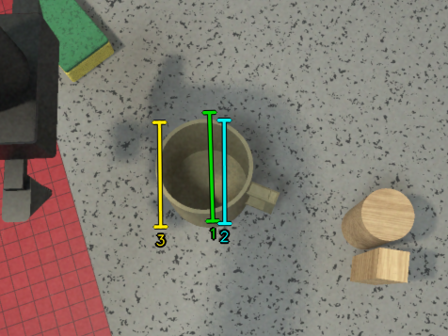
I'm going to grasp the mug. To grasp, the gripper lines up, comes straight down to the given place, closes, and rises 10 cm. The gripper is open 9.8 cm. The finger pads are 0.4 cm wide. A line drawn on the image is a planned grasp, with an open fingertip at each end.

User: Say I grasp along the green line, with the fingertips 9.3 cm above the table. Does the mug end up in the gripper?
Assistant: No
